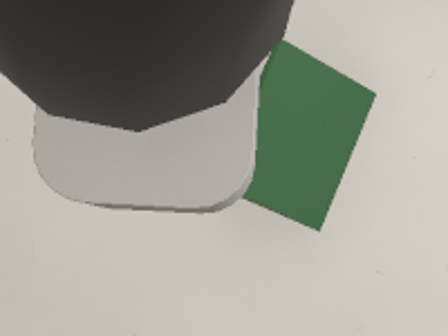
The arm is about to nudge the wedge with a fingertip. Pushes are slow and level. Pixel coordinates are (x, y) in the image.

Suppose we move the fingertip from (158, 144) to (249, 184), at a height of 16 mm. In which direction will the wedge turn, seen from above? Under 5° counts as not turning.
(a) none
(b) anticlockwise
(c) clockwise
b
